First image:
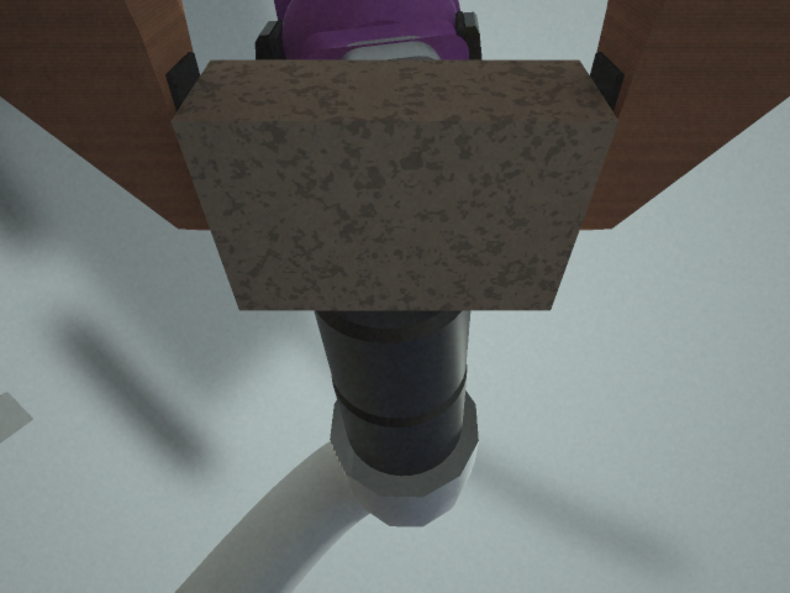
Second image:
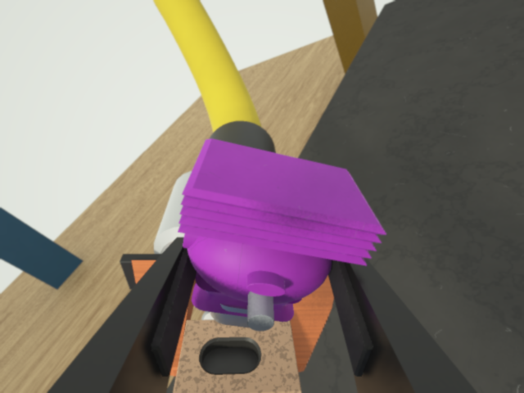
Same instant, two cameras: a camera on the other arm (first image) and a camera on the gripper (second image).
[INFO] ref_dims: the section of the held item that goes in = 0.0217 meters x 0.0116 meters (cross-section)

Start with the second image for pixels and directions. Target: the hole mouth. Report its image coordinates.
(230, 354)
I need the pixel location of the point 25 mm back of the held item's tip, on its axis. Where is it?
(257, 259)
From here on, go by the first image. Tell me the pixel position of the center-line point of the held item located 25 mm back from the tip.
(374, 42)
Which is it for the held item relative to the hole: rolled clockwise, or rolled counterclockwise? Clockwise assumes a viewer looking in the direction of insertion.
Clockwise
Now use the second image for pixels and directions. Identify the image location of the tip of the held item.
(240, 311)
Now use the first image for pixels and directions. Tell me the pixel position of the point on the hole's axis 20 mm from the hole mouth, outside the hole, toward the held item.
(412, 105)
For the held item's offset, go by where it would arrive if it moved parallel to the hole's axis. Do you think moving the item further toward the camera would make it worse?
No
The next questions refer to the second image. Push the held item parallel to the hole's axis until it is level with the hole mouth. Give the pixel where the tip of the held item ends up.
(238, 357)
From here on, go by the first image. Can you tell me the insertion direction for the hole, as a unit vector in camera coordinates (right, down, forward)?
[0.00, 0.73, -0.68]
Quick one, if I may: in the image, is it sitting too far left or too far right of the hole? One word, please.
left
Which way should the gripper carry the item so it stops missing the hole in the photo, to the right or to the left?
It should carry it to the right.
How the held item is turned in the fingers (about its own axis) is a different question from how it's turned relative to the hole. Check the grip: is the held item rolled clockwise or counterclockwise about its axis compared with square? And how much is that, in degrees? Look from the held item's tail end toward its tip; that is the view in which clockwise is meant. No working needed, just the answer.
1 degree counterclockwise
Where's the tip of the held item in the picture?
(394, 88)
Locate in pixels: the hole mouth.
(416, 167)
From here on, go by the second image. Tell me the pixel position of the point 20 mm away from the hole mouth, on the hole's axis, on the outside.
(230, 324)
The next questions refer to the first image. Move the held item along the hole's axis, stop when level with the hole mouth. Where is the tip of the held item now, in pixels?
(393, 174)
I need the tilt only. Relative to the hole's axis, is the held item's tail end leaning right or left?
Left
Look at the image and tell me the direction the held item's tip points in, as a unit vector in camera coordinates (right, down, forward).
[0.18, 0.71, -0.68]
